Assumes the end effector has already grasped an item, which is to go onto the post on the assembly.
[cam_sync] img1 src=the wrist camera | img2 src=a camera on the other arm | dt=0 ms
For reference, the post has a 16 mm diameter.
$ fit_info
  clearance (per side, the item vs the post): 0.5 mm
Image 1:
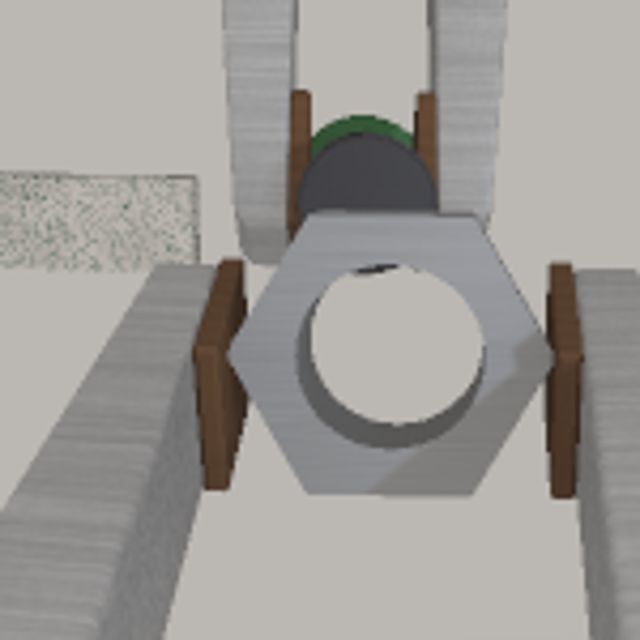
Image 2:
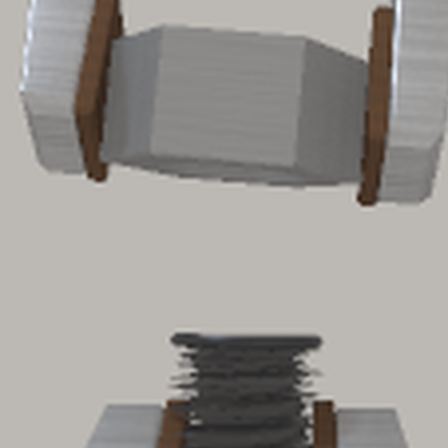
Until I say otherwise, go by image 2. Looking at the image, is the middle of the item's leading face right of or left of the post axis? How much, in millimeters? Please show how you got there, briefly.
Leading end at [229, 172], post at [246, 334]
Gap along the axis ≈ 17.9 mm
Pushed straight on, it lands at [227, 334]
Its miss has a component of 19.4 px left
Scale that way ≈ 9.52 px/mm
Offset = 19.4 / 9.52 = 2.0 mm
So: 2.0 mm left
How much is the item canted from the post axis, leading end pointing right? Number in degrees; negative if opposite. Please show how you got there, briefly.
Leading end at [229, 172]
10 mm back along its center line: [237, 84]
If it were straight, that would be at [230, 83]
The difference has a component of 6.9 px right
At about 8.95 px/mm, that's 6.9 / 8.95 = 0.8 mm
Its tail end leans asin(0.8 / 10) = 5° that way, so its leading end points left
So: -5
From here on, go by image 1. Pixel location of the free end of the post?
[367, 204]
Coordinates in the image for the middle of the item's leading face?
[397, 339]
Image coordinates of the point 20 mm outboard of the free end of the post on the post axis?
[370, 215]
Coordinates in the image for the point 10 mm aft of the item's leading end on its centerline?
[391, 352]
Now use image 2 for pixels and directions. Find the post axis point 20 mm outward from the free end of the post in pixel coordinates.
[249, 138]
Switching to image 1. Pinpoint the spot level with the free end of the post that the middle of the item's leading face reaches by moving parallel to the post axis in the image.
[391, 317]
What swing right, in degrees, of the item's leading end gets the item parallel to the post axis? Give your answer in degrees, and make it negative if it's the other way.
-5
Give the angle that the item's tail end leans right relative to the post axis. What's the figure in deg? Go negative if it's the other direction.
-5
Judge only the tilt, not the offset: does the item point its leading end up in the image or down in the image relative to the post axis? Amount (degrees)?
1 degree down
